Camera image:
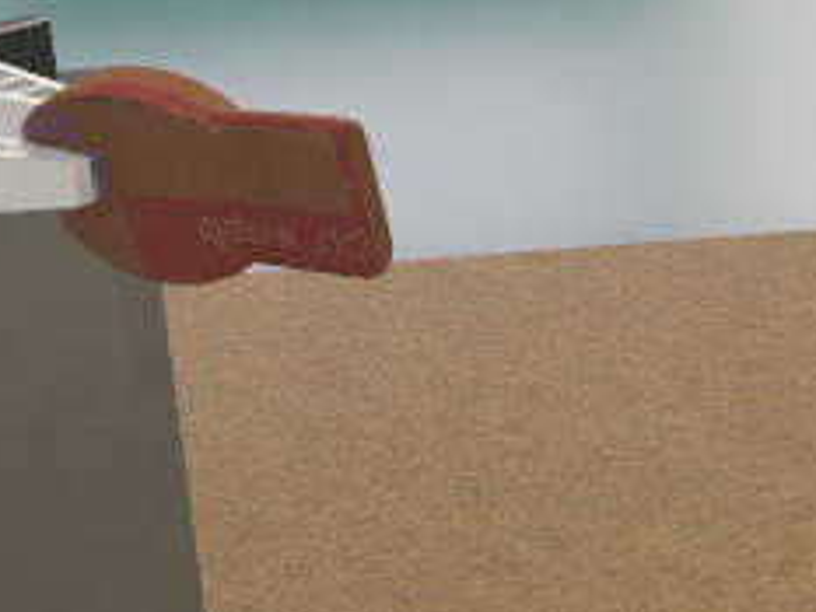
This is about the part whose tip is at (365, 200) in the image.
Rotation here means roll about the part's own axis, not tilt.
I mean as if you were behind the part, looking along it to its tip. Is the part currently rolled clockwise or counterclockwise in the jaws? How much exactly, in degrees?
14° clockwise

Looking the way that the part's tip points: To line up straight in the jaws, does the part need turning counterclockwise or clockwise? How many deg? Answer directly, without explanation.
14° counterclockwise

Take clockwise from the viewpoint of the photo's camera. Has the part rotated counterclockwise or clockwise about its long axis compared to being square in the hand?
Counterclockwise

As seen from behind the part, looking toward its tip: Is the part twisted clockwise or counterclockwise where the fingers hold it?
Clockwise
